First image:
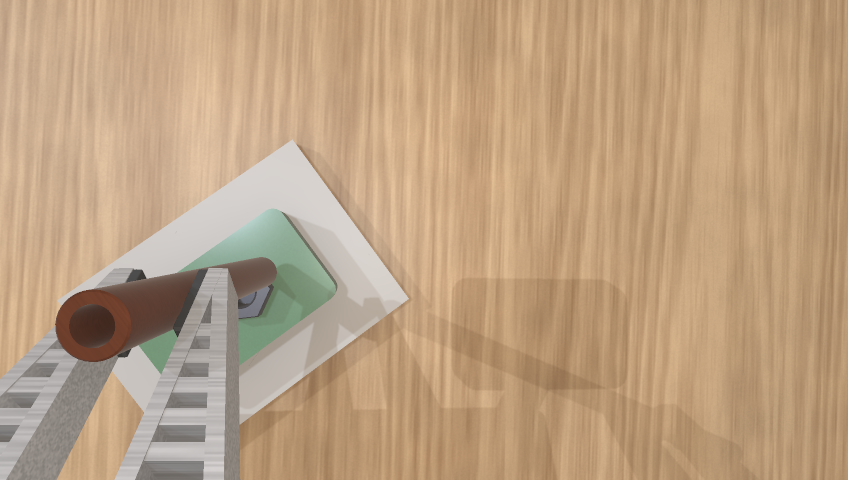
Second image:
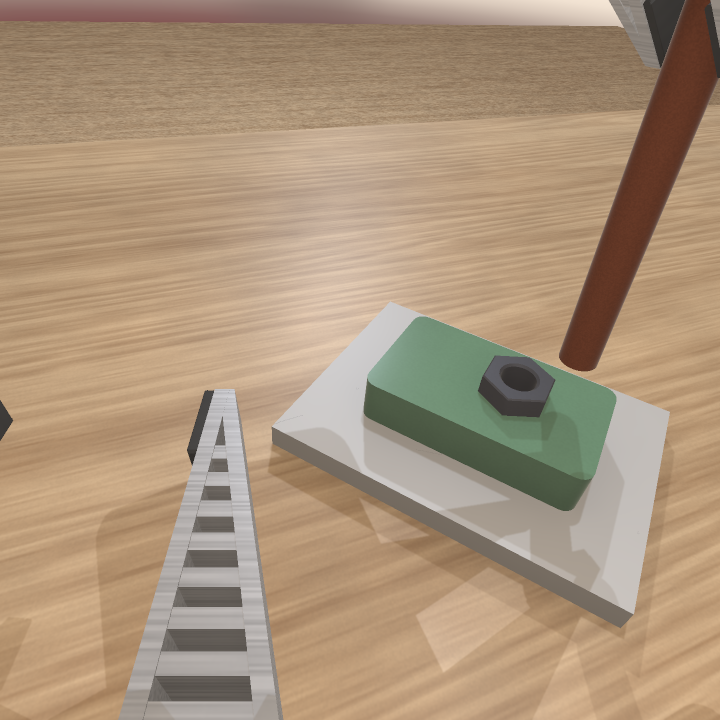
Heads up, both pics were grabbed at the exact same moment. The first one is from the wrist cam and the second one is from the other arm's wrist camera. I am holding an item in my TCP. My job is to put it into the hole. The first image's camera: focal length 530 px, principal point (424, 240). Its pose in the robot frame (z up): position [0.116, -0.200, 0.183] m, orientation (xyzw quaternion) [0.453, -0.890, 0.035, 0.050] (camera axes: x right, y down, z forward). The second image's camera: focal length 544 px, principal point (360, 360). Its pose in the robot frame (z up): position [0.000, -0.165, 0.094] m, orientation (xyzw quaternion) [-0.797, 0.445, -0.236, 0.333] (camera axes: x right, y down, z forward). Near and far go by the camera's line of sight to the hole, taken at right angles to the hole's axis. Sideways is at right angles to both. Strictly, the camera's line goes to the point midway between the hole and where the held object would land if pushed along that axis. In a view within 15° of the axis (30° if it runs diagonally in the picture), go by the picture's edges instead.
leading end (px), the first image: (261, 272)
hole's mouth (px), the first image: (239, 292)
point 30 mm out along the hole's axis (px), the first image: (216, 300)
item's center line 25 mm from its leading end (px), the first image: (241, 278)
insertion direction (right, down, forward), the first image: [-0.12, 0.02, 0.99]
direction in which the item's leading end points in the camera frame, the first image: [-0.08, -0.01, 1.00]
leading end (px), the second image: (578, 358)
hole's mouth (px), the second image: (519, 377)
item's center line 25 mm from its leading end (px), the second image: (608, 280)
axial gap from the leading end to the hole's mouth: 13.5 mm
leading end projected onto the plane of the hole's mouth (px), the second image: (561, 393)
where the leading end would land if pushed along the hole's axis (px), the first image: (268, 270)
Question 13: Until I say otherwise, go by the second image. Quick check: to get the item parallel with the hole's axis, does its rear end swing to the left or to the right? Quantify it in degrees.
3° right
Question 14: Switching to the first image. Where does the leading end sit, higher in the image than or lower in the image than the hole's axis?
higher
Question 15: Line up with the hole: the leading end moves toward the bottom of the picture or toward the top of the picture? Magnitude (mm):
7.6 mm down
